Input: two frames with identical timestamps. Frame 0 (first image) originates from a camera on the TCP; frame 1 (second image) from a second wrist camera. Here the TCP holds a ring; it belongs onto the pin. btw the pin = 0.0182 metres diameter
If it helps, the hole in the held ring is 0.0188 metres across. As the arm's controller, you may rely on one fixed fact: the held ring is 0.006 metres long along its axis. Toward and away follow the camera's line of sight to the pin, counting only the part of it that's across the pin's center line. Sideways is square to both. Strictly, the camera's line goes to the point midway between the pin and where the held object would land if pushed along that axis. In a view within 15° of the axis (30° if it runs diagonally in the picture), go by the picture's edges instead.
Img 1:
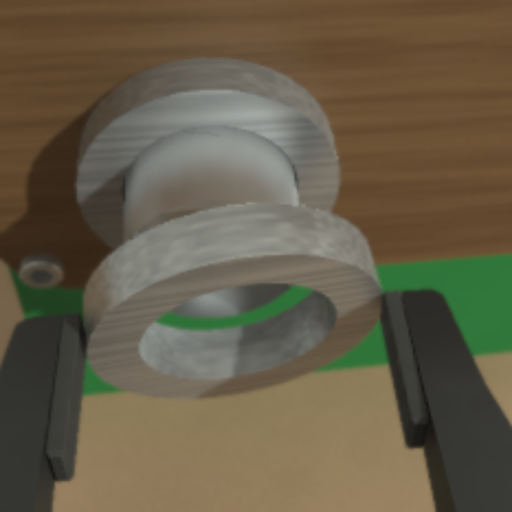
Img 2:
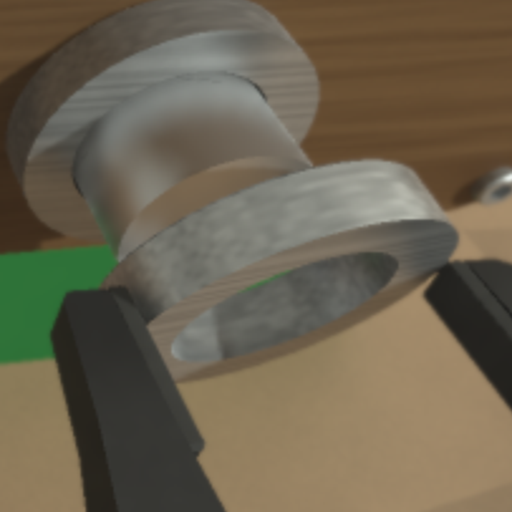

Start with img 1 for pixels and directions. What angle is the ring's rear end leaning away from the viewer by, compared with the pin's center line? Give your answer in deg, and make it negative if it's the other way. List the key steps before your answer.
Leading end at [231, 284]
10 mm back along its center line: [248, 378]
If it were straight, that would be at [238, 371]
The difference has a component of 9.9 px away from the viewer
At about 6.13 px/mm, that's 9.9 / 6.13 = 1.6 mm
Its rear end leans asin(1.6 / 10) = 9° that way, so its leading end points toward the viewer
So: 9
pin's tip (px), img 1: [216, 262]
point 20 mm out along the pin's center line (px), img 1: [227, 446]
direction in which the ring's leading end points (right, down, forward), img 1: [-0.23, -0.78, 0.58]
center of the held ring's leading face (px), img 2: [248, 253]
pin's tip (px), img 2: [220, 228]
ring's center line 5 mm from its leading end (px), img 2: [278, 305]
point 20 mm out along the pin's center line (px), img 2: [349, 438]
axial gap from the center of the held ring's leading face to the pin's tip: 2.7 mm
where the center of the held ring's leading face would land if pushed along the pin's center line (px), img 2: [233, 229]
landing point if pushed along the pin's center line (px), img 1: [229, 263]
